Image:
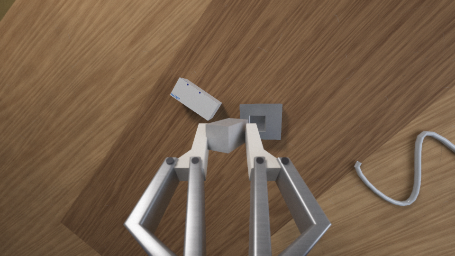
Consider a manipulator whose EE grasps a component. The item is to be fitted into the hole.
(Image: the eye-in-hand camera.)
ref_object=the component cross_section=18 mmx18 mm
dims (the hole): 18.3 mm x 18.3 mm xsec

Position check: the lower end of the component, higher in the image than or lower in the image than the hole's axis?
higher
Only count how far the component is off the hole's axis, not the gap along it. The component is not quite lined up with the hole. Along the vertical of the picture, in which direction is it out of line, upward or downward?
Upward
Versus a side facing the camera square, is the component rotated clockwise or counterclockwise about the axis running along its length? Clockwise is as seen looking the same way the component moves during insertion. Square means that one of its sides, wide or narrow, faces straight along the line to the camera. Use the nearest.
clockwise
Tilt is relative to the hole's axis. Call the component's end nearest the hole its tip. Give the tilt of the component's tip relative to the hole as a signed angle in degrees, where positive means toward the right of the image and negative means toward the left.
+21°
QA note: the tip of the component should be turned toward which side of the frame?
Left
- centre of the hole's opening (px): [257, 123]
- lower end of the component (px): [238, 129]
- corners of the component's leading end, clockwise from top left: [228, 118], [248, 119], [247, 140], [228, 138]
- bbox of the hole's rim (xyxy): [249, 116, 265, 131]
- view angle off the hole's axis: 10°
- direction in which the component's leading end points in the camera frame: [0.48, -0.18, 0.86]
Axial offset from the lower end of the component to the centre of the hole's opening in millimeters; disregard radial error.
Unclear when looking along the axis: about 55 to 77 mm. A side view would settle it.
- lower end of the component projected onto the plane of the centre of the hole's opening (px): [241, 118]
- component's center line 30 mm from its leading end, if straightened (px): [234, 138]
